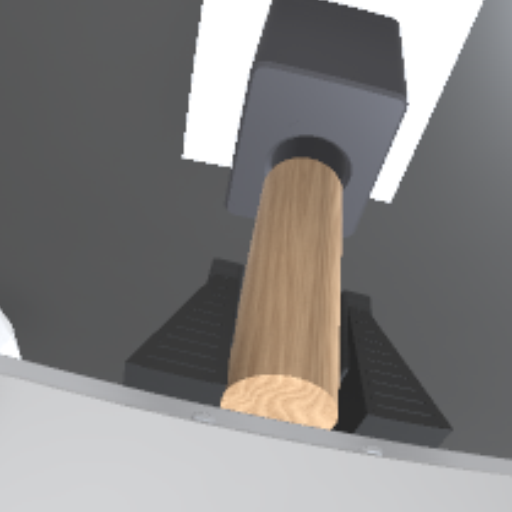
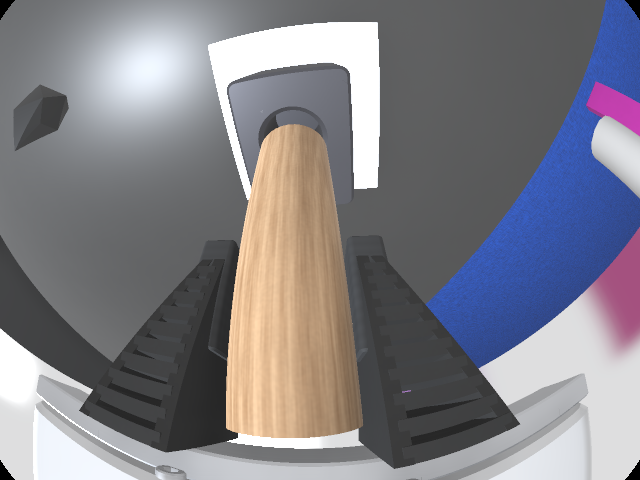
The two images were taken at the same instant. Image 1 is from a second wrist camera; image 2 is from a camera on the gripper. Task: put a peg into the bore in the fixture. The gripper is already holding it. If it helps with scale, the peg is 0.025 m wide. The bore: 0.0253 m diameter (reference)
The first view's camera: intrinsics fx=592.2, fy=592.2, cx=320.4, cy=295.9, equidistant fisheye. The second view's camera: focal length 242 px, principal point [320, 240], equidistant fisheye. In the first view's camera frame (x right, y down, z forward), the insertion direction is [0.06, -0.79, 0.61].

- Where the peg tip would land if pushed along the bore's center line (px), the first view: [305, 166]
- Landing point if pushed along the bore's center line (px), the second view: [295, 142]
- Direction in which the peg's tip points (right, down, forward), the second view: [-0.06, -0.79, 0.61]
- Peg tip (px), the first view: [302, 192]

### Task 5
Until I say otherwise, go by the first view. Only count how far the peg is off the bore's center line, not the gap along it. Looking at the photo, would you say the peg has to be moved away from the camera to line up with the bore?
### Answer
Yes

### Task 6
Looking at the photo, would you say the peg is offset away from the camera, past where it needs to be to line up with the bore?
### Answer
No
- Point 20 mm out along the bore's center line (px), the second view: [288, 159]
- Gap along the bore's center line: 13 mm
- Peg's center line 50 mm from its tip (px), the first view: [290, 301]

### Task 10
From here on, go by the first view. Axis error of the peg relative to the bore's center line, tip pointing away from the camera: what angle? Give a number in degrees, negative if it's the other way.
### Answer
9

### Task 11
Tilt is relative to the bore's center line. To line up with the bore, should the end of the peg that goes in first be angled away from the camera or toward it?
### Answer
toward
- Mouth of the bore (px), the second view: [292, 139]
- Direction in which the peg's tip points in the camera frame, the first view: [0.04, -0.68, 0.73]
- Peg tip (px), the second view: [293, 154]
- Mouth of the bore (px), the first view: [307, 169]
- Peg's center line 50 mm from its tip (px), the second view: [291, 272]

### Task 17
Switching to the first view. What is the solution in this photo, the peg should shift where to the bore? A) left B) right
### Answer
B

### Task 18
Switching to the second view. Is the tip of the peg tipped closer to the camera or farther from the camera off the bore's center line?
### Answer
Closer

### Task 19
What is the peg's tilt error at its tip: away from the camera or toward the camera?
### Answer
The tip is off by 8° toward the camera.
